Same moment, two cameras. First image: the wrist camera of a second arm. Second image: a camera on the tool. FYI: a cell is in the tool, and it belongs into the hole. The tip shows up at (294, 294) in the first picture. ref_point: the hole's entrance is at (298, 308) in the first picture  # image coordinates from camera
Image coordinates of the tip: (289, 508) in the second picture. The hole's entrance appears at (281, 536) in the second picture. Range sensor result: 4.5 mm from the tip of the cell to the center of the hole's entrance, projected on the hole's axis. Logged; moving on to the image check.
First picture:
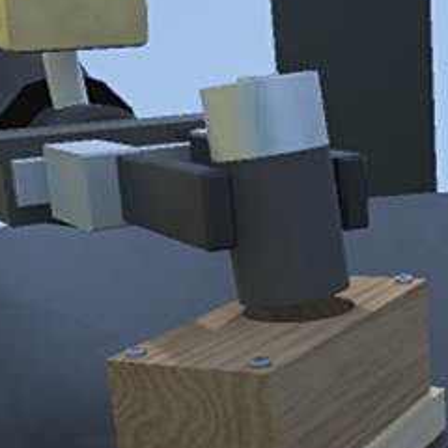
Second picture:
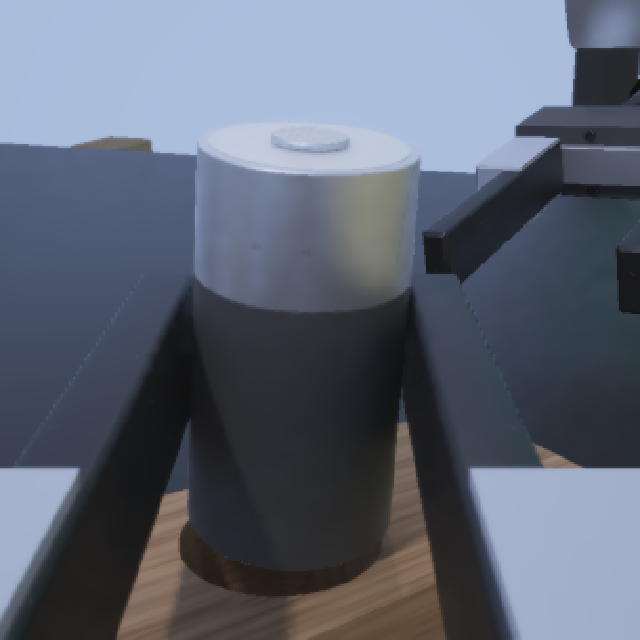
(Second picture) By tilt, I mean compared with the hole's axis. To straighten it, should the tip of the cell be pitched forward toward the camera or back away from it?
The tip should be pitched forward toward the camera.
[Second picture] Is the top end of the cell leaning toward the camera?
Yes
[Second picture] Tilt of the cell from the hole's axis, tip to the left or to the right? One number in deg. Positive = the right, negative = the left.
-3
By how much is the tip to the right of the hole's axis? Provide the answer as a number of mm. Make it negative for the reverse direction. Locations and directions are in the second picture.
1.3
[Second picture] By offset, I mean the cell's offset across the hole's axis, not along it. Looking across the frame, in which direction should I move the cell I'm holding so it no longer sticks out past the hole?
To the left.
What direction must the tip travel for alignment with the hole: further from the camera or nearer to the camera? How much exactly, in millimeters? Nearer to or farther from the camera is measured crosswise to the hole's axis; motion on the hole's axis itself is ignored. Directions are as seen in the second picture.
0.7 mm nearer
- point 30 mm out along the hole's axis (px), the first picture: (290, 206)
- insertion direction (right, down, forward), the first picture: [0.05, 0.95, 0.31]
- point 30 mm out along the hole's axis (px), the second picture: (280, 361)
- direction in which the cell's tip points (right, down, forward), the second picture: [-0.06, 0.96, 0.26]
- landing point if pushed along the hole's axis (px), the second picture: (289, 534)
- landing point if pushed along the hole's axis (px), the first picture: (296, 309)
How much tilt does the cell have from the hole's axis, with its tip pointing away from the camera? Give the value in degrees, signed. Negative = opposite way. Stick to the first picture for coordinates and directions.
-3
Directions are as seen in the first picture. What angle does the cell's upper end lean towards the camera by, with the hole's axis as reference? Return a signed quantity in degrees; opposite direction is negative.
-3
